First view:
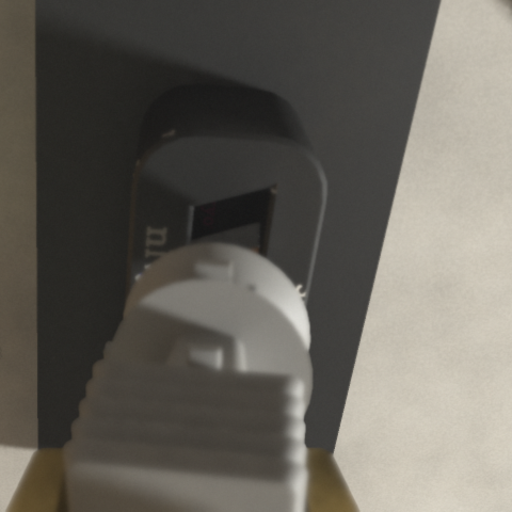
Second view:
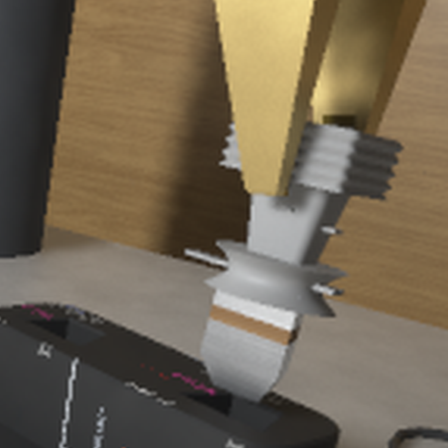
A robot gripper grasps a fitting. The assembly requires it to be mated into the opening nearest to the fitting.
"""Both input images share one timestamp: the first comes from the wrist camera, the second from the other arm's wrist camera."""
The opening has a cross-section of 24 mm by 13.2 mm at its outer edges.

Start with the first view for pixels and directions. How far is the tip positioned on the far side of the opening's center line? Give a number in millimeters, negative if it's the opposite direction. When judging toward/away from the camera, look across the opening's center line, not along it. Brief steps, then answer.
The first view: tip at (225, 255), opening at (226, 246)
The second view: tip at (242, 393), opening at (238, 406)
Let g be the gap along the axis, d the offset away from the first view's camera, and s the offset to the right in the first view
s ≈ -0.4 mm
In the first view it looks 1.6 mm out along the axis: 0.5 g + 0.86 d = 1.6
In the second view it looks 3.3 mm out along the axis: 0.94 g + 0.14 d - 0.31 s = 3.3
Solving: g = 3.4 mm, d = -0.1 mm
=> -0.1
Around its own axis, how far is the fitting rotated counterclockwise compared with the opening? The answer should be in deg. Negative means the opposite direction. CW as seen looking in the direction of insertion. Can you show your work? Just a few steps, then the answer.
Across its tip, its midline runs from (207, 254) to (244, 256)
Matched to the opening, that would run from (207, 252) to (244, 258)
So it's rolled about 5° counterclockwise
=> 5
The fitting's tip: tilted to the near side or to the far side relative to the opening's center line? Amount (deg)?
1° to the far side
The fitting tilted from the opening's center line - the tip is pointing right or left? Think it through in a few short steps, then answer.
Tip at (225, 255)
50 mm back along its center line: (194, 481)
If it were straight, that would be at (251, 485)
The difference has a component of 55.8 px left
At about 8.94 px/mm, that's 55.8 / 8.94 = 6.2 mm
Its back end leans asin(6.2 / 50) = 7° that way, so its tip points right
=> right
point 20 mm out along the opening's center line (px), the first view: (234, 310)
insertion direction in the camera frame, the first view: [0.01, -0.43, 0.90]
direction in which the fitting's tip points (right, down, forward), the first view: [0.13, -0.42, 0.90]
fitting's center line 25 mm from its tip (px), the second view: (272, 289)
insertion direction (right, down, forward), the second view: [-0.11, 0.93, 0.35]
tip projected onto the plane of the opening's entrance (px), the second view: (239, 406)
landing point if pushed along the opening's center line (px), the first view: (224, 245)
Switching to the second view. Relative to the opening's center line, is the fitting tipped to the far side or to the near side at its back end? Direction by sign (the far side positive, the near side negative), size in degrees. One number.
6
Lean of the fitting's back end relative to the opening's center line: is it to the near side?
no
